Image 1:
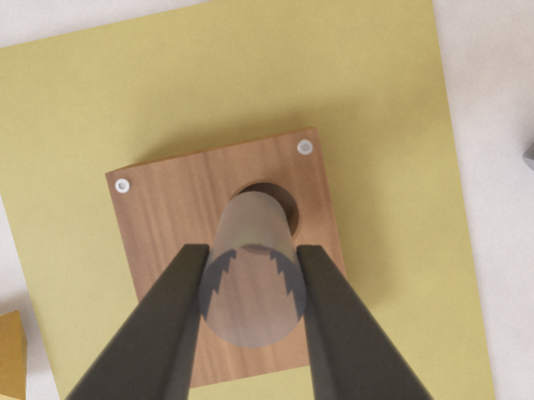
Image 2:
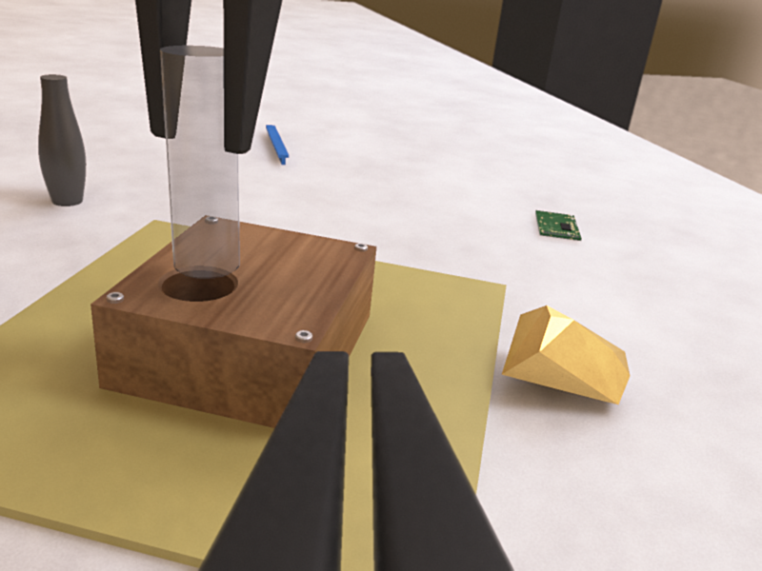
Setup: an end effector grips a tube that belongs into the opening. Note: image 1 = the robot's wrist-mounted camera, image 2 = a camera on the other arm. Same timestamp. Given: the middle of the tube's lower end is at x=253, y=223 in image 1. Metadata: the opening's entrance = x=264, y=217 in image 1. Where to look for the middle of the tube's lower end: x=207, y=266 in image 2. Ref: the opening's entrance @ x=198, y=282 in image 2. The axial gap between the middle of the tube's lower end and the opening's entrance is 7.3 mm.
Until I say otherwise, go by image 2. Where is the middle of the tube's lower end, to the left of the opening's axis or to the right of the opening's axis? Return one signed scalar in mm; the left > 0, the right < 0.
-3.1

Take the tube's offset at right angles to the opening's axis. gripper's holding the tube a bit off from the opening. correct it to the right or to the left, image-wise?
to the left

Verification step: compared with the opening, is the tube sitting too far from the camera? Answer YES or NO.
NO

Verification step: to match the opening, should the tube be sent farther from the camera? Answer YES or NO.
YES

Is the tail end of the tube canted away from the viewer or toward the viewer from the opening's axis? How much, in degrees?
away, 2 deg

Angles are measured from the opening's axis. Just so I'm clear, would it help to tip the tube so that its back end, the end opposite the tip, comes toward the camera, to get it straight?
Yes

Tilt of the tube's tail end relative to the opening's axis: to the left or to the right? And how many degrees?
left, 1 deg
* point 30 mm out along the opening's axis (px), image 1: x=262, y=236
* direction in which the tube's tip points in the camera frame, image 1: [-0.03, -0.16, 0.99]
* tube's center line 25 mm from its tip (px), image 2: x=204, y=197
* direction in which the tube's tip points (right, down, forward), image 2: [-0.07, 0.90, 0.43]
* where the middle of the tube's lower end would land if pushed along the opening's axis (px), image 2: x=207, y=284
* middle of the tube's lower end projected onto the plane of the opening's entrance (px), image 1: x=254, y=219
